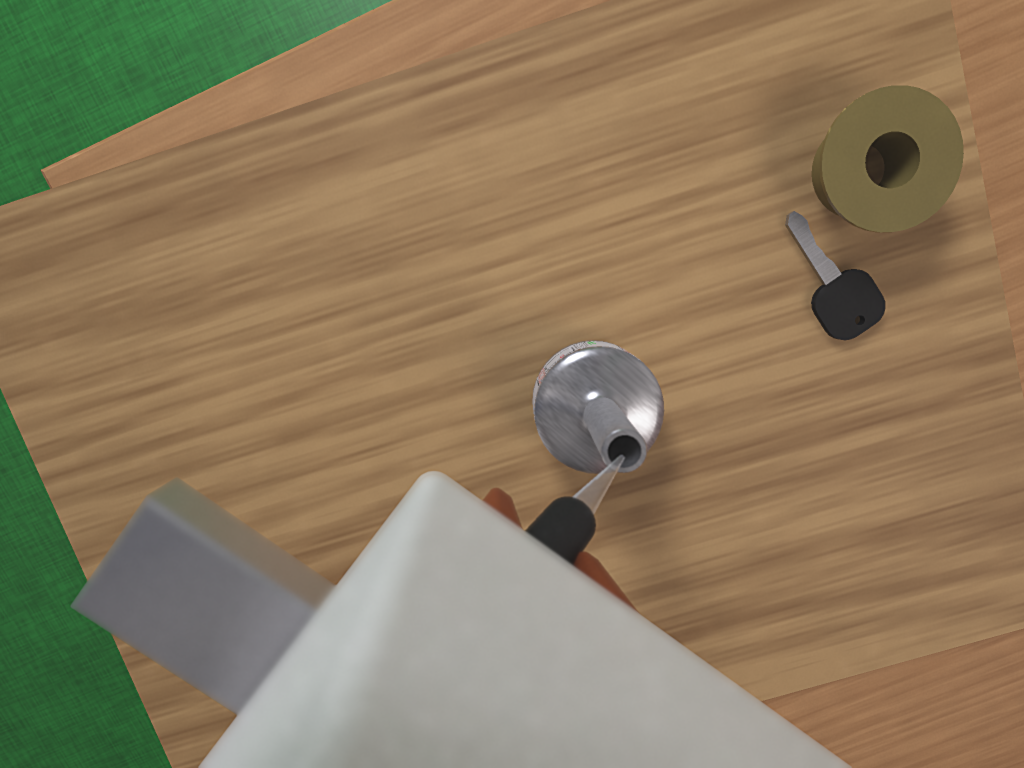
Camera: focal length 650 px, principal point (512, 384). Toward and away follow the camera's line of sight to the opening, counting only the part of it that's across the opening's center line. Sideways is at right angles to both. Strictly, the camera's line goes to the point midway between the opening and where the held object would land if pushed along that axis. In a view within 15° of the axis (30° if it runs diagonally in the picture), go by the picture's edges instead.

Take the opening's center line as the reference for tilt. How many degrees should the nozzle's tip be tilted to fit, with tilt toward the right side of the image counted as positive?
-20°

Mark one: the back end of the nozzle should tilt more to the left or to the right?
right

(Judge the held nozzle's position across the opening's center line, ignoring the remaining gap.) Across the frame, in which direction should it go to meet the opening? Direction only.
right

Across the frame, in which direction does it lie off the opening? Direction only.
left

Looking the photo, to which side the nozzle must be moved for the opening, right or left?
Right
